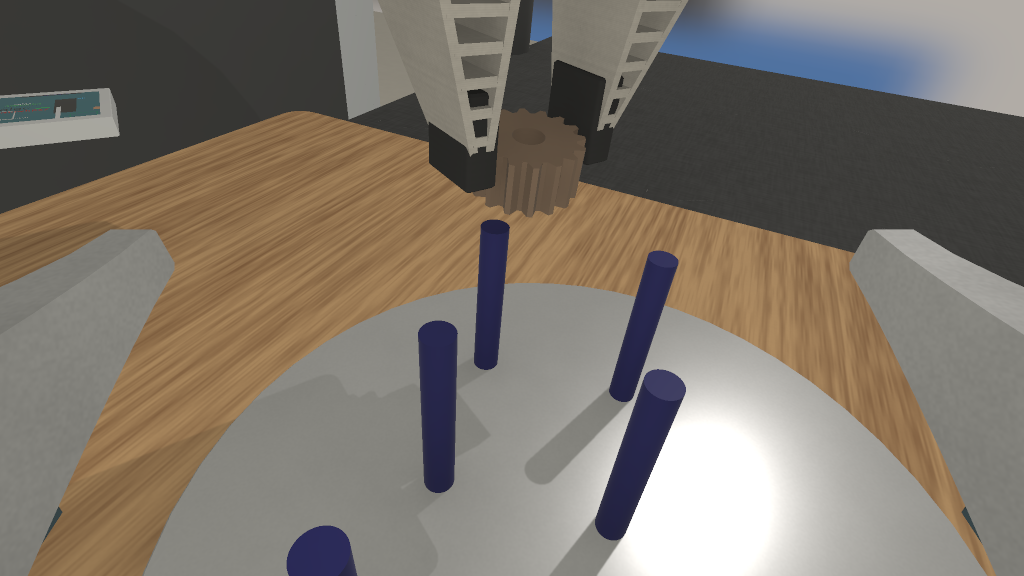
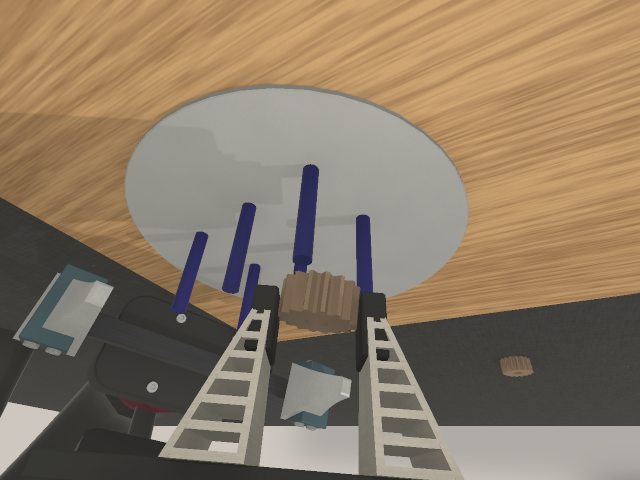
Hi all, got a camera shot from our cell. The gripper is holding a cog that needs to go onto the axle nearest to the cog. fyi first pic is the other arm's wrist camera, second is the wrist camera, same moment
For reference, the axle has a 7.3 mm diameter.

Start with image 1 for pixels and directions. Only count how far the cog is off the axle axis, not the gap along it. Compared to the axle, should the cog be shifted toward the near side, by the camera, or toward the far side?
Toward the near side, 4.8 mm.
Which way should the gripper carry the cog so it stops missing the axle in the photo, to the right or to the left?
It should carry it to the left.
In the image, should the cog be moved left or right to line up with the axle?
Left
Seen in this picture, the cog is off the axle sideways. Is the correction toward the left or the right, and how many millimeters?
Toward the left, 5.9 mm
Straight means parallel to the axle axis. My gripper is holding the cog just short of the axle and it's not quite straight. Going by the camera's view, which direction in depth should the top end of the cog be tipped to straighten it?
Away from the camera
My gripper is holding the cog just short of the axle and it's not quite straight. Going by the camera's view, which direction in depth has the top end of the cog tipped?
Toward the camera
